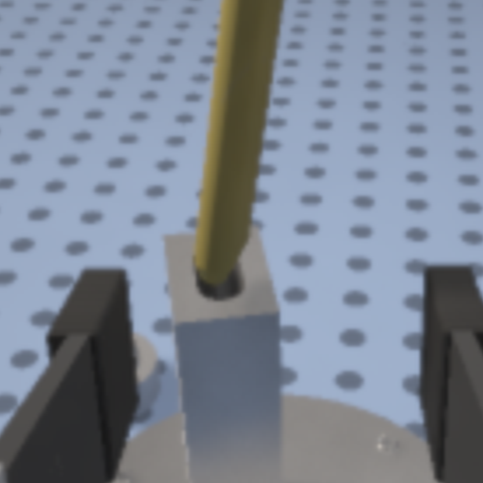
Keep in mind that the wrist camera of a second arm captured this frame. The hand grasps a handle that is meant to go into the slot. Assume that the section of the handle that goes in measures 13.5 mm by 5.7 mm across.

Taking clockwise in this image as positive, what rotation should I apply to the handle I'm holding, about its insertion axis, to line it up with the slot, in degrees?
-26.9°
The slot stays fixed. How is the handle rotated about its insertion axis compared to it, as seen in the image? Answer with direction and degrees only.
clockwise 26.9 degrees
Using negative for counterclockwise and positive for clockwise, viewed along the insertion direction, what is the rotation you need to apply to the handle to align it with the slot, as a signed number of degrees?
-26.9°
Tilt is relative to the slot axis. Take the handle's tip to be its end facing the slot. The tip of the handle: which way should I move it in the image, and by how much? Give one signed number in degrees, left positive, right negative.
-9.0°
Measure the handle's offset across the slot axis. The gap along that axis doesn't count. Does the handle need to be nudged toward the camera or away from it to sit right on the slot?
Away from it
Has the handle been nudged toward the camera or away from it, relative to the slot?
Toward it
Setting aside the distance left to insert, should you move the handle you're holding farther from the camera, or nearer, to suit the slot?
Farther
